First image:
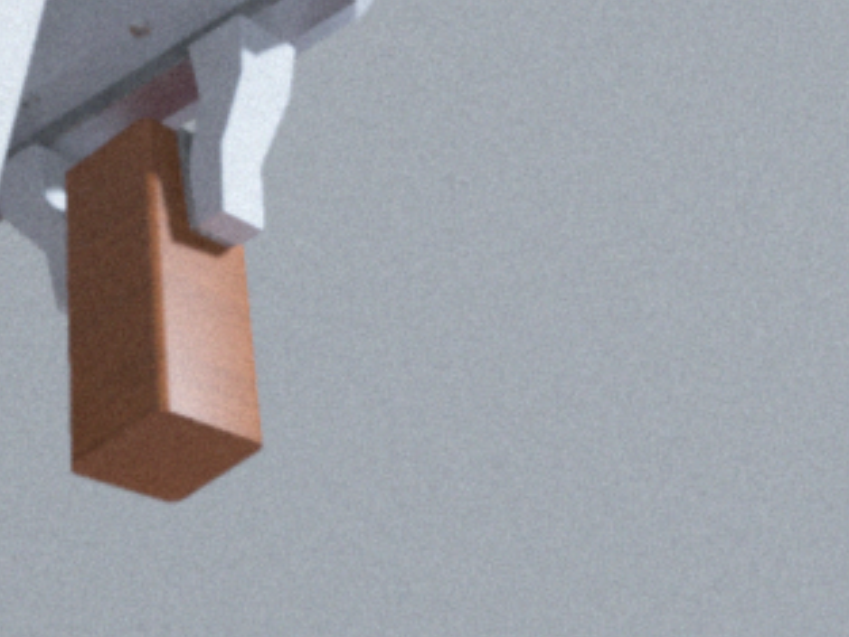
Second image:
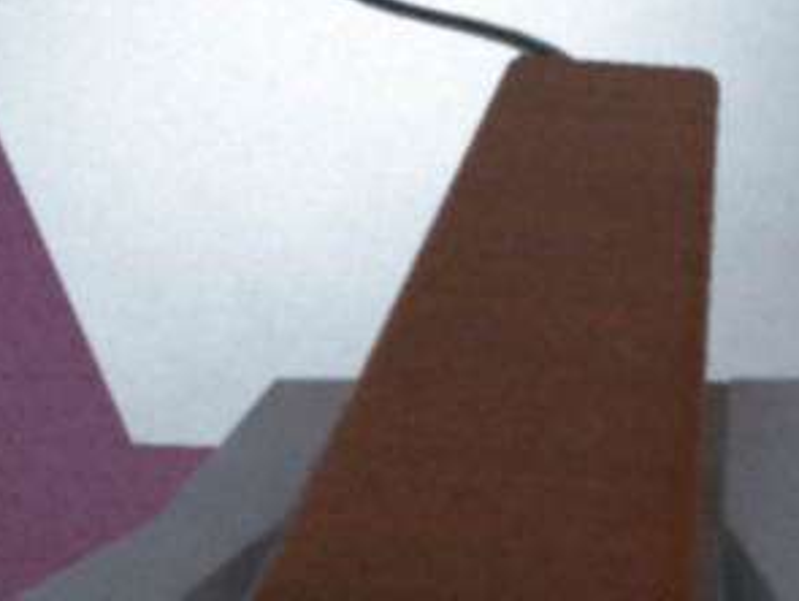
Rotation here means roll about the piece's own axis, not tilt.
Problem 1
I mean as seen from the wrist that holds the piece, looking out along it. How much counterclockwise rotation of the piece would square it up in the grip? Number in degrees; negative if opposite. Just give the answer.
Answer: 5
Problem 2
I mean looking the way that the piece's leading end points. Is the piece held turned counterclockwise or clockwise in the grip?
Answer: clockwise
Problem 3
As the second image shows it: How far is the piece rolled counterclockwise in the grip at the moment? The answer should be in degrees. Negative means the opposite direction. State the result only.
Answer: -5
